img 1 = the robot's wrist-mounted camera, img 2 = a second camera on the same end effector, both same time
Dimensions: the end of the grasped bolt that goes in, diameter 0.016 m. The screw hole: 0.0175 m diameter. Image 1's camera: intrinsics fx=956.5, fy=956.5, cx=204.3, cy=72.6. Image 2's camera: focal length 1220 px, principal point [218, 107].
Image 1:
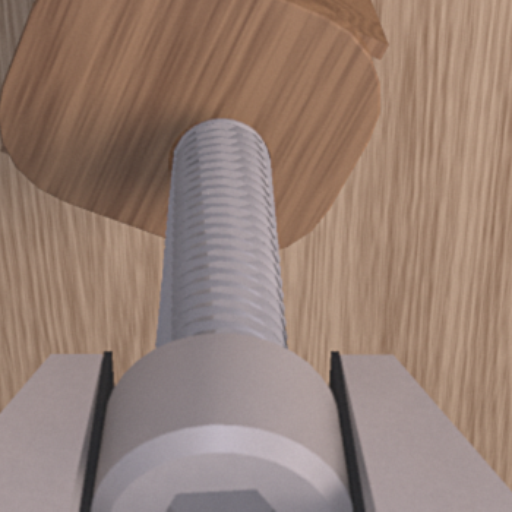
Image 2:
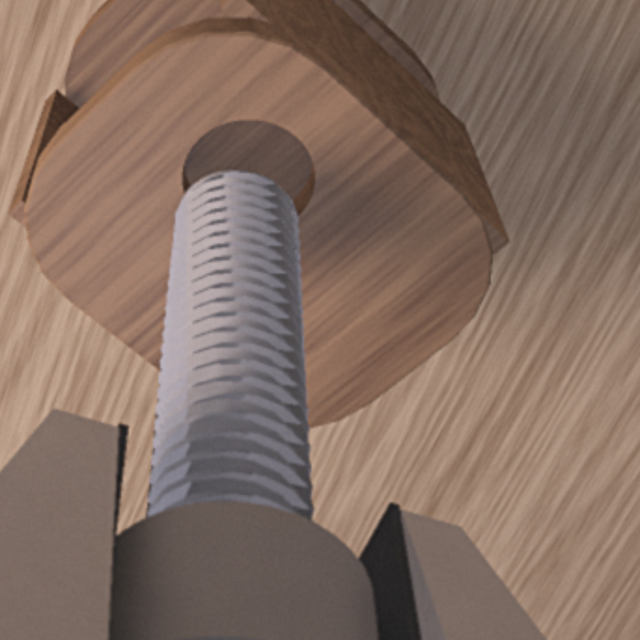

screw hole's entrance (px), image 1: [219, 163]
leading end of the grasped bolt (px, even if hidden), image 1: [221, 159]
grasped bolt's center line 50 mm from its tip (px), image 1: [221, 362]
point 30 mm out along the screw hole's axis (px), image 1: [219, 272]
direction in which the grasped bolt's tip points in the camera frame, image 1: [0.02, -0.39, 0.92]
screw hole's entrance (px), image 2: [248, 179]
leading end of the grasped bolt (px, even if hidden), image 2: [236, 218]
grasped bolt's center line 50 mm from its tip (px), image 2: [230, 514]
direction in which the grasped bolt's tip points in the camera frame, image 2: [0.03, -0.47, 0.88]
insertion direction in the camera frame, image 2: [0.01, -0.43, 0.90]
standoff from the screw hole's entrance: 5 mm
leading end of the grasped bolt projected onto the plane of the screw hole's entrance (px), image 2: [236, 200]
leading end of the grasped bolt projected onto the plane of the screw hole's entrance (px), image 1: [221, 145]
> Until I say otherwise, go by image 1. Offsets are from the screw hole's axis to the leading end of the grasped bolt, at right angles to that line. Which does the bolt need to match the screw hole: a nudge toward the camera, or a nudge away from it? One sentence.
It needs a nudge away from the camera.
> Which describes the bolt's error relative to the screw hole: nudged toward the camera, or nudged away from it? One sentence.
It's nudged toward the camera.
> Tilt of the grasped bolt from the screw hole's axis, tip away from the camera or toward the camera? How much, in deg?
away, 2.6 degrees
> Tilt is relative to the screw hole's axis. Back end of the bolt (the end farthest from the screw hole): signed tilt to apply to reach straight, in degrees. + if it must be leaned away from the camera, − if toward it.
2.6°
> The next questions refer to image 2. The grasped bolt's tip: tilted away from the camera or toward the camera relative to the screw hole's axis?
toward
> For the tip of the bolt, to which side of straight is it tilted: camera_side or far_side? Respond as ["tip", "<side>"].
["tip", "camera_side"]
